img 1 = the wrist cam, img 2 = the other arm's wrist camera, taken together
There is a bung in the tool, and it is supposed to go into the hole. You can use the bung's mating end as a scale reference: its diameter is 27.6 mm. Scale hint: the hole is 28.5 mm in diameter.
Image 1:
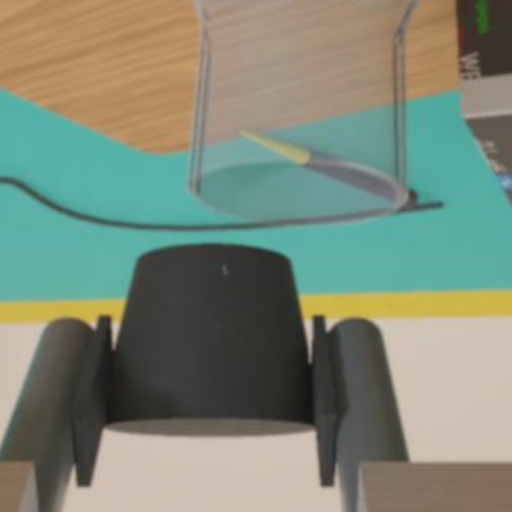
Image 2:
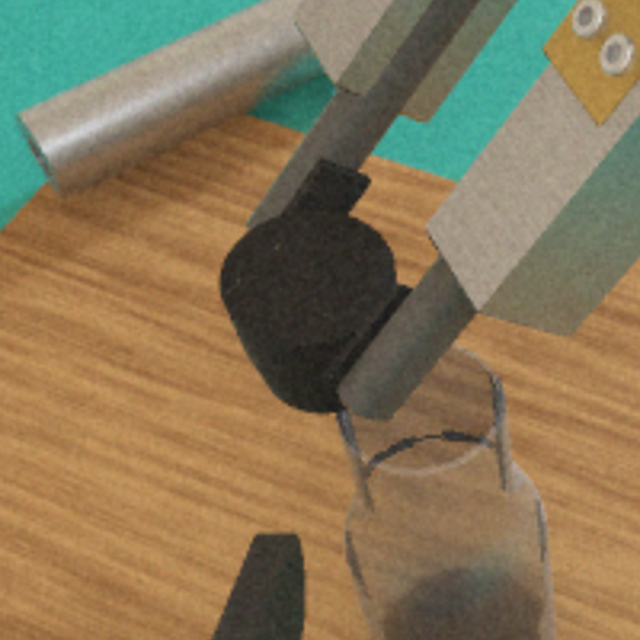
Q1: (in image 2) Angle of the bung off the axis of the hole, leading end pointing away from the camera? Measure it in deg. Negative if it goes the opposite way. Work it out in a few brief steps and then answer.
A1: If it were straight, the bung would be seen about 42° from end-on
It's seen about 39° from end-on
Its rear end leans 42 - 39 = 3° closer to the camera, so its leading end points farther from the camera
Answer: 3

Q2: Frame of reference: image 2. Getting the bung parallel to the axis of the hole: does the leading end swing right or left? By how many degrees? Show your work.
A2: Leading end at (327, 361)
20 mm back along its center line: (310, 287)
If it were straight, that would be at (306, 283)
The difference has a component of 3.1 px right
At about 6.01 px/mm, that's 3.1 / 6.01 = 0.5 mm
Its rear end leans asin(0.5 / 20) = 1° that way, so its leading end points left
Answer: 1 deg right

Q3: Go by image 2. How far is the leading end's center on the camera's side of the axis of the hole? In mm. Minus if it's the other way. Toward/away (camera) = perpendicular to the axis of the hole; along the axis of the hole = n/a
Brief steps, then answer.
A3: Image 2: leading end at (327, 361), hole at (420, 404)
Image 1: leading end at (214, 263), hole at (296, 196)
Let g be the gap along the axis, d the offset away from image 2's camera, and s the offset to the right in image 2
s ≈ -14.5 mm
In image 2 it looks 10.6 mm out along the axis: 0.63 g + 0.77 d + 0.03 s = 10.6
In image 1 it looks 10.5 mm out along the axis: 0.95 g - 0.08 d - 0.29 s = 10.5
Solving: g = 7.3 mm, d = 8.3 mm
Answer: -8.3

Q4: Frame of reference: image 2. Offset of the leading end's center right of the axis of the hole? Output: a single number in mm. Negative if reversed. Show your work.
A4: Leading end at (327, 361), hole at (420, 404)
Gap along the axis ≈ 7.2 mm
Pushed straight in, it lands at (334, 386)
Its miss has a component of 79.4 px left
Scale that way ≈ 5.49 px/mm
Offset = 79.4 / 5.49 = 14.5 mm
Answer: -14.5

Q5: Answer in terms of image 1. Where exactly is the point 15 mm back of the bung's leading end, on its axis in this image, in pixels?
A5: (211, 369)

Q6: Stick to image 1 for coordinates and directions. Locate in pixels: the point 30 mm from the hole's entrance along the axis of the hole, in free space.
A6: (288, 426)

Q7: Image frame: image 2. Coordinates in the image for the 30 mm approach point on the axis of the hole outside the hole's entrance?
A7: (398, 290)

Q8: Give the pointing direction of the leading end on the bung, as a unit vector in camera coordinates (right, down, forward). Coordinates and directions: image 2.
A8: [0.00, 0.48, 0.88]

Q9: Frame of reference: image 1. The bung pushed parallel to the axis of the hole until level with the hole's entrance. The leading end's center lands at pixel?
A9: (217, 216)

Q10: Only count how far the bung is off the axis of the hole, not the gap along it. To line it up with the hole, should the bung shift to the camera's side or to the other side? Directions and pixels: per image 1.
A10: the camera's side

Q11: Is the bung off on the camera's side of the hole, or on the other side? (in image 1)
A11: the other side
